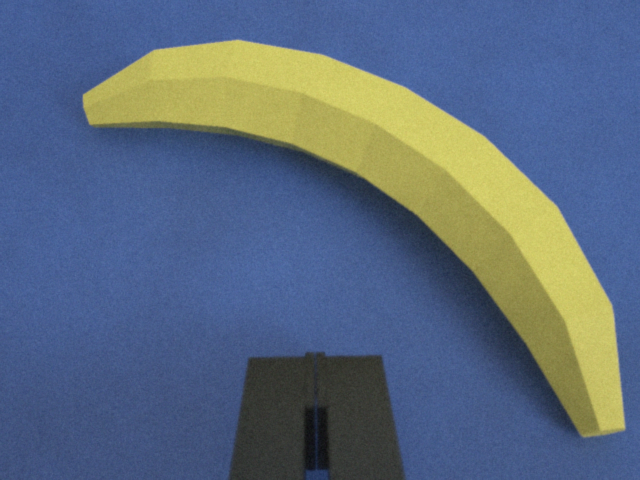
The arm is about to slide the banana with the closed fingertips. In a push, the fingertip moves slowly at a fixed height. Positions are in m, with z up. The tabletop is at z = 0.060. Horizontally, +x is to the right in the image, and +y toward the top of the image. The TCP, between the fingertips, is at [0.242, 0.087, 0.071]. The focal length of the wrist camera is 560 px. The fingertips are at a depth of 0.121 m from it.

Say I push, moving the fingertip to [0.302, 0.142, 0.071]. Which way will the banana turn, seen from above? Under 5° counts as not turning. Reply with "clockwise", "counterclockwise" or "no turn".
counterclockwise
